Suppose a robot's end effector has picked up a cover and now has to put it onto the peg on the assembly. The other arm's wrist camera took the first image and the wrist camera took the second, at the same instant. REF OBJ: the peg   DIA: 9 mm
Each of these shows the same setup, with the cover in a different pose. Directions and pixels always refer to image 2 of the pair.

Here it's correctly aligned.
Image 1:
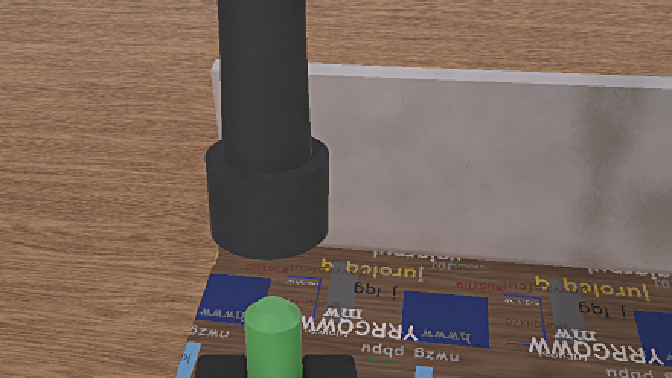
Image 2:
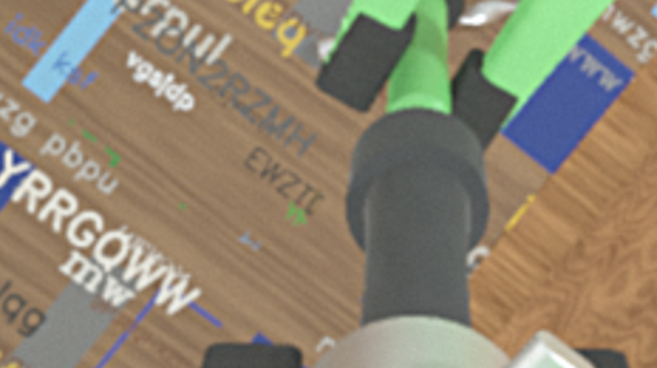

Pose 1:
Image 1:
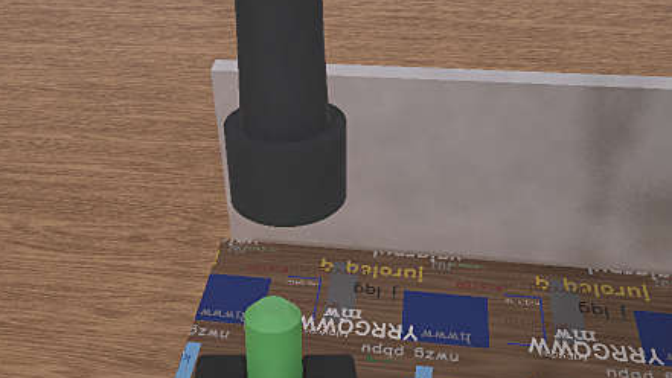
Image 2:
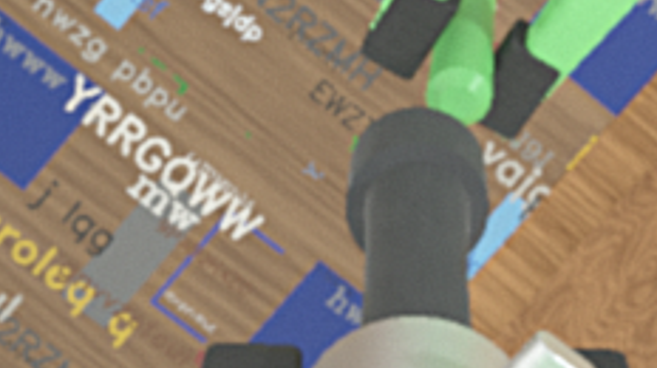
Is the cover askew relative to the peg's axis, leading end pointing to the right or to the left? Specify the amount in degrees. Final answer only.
3° left

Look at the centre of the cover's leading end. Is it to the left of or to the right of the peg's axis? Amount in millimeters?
4.2 mm left

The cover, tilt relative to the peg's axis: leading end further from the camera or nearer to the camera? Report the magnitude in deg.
4° further
